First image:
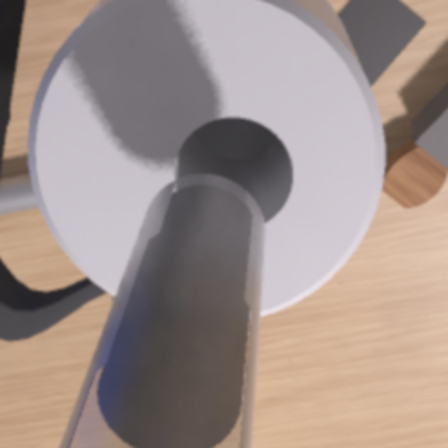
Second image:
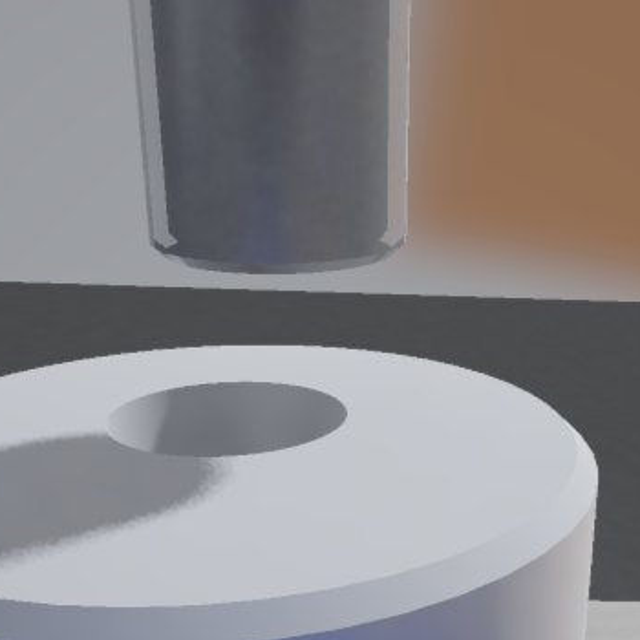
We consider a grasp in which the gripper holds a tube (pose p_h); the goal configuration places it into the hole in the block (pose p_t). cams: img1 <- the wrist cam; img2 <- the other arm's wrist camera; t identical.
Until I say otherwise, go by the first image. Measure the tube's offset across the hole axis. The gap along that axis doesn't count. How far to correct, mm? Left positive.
-4.3 mm

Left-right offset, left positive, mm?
4.3 mm

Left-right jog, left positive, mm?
-4.3 mm

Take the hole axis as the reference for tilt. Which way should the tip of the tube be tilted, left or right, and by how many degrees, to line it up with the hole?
Left, 2 degrees

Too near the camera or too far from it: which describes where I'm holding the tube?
Too far from it.
